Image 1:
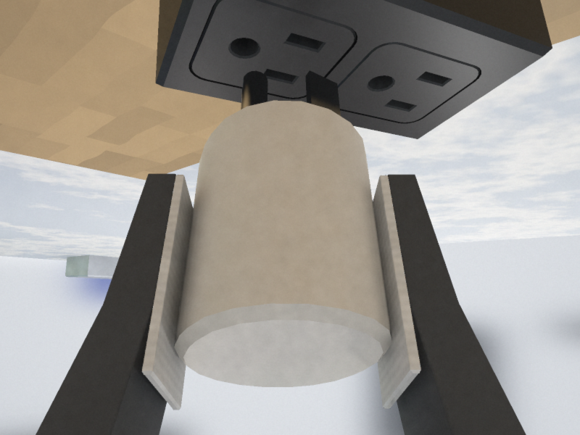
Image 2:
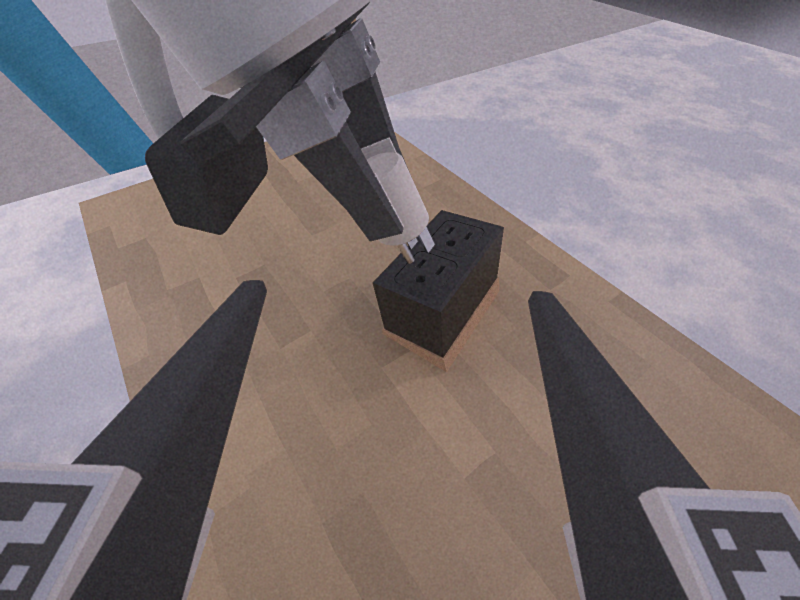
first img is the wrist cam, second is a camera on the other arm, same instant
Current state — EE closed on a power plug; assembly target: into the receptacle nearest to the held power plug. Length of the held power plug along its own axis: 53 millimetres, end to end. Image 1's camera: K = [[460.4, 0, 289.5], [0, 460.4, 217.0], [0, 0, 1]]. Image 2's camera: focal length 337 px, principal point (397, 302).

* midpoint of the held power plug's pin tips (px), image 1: (282, 91)
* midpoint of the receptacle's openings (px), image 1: (270, 55)
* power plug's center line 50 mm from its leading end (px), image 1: (282, 334)
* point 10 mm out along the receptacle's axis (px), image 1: (271, 95)
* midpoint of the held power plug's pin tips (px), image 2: (416, 253)
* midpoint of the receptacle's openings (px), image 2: (425, 272)
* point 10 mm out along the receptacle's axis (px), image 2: (424, 258)
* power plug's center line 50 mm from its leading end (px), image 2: (375, 175)
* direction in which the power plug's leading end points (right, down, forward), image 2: [0.42, 0.61, 0.67]
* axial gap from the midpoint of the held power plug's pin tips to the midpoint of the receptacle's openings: 0.012 m
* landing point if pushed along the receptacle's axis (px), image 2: (418, 269)
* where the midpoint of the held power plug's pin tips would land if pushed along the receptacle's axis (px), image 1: (280, 40)

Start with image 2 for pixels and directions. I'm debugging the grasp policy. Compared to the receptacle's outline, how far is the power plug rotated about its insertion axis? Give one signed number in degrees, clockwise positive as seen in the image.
5°

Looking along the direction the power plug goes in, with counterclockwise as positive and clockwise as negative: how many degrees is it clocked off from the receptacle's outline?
-5°

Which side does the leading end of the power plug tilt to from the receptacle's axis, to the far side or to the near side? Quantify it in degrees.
near side, 1°

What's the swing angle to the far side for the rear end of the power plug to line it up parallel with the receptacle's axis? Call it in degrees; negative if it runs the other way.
-1

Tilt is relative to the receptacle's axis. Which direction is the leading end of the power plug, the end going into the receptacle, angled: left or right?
right

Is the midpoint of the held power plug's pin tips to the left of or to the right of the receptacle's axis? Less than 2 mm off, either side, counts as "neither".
left

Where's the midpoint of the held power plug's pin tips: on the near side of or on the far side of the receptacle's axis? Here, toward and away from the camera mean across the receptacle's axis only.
far side

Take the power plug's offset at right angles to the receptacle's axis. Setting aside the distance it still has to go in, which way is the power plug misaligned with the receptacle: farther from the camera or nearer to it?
Farther
